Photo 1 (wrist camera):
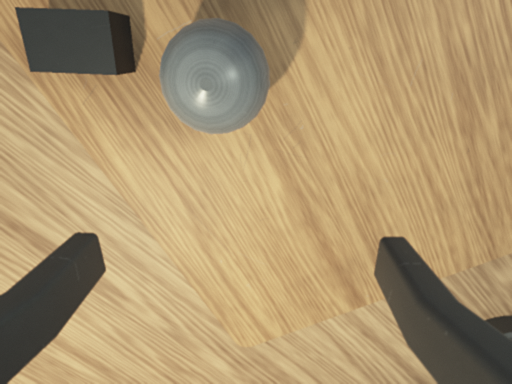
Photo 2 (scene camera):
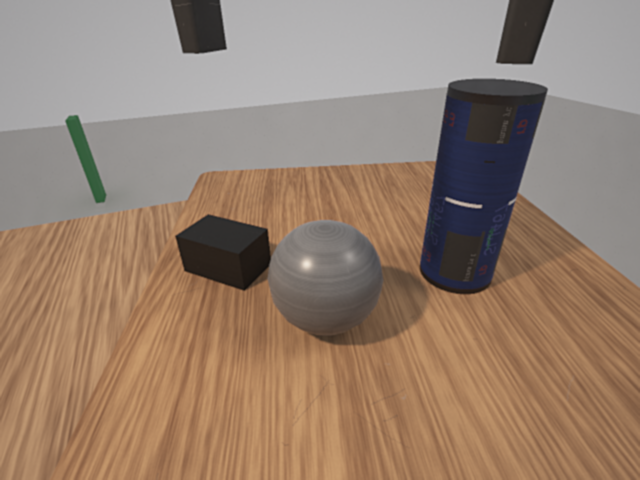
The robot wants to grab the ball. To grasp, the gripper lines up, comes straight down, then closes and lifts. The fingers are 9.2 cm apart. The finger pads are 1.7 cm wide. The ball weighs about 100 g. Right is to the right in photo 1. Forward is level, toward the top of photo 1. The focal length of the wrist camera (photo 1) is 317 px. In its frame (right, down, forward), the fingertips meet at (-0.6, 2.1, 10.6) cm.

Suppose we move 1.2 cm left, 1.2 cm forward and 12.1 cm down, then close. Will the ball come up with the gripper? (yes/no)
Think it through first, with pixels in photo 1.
Open fingertips: (167, 134) and (304, 134)
Their height above the table: 4.1 cm
Way in: clear.
The fingers overlap it by 1.7 cm from their tips.
They only catch its edge, so the first finger pushes it aside.
Answer: no
